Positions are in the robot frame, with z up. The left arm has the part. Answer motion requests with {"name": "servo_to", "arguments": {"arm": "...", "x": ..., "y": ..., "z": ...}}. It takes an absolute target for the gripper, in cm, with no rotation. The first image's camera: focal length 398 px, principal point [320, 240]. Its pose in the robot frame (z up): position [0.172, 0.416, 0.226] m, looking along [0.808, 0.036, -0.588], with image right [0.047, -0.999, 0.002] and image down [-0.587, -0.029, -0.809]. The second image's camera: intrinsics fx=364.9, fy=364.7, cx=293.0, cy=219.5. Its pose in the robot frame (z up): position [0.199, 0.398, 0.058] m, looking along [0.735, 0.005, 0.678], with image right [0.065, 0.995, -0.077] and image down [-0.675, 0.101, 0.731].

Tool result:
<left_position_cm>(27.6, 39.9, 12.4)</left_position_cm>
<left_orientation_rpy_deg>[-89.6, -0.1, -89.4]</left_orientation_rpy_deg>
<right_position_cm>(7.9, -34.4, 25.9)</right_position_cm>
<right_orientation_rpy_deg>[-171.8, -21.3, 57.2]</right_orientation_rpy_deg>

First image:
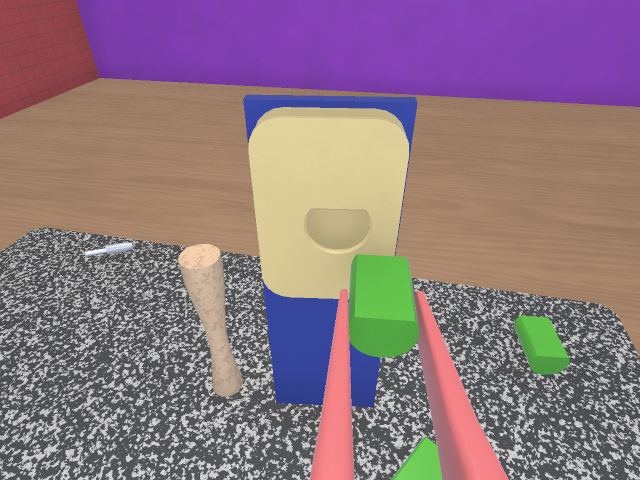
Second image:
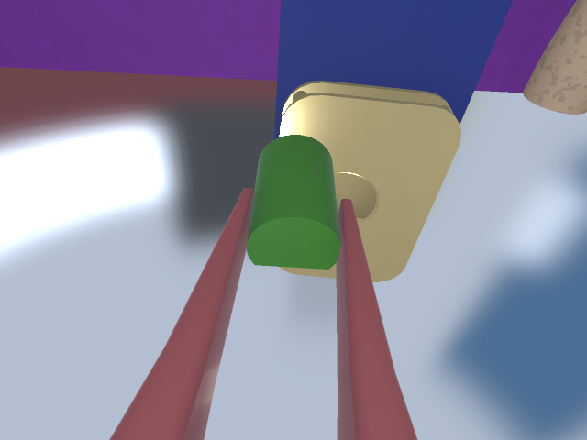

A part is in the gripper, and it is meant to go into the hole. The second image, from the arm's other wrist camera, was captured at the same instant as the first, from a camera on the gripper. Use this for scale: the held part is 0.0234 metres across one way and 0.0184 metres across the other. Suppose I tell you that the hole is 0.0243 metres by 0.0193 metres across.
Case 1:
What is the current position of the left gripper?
(27.6, 39.9, 12.4)
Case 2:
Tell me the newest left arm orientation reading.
[-89.6, -0.1, -89.4]
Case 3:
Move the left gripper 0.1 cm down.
{"name": "servo_to", "arguments": {"arm": "left", "x": 27.6, "y": 39.9, "z": 12.3}}
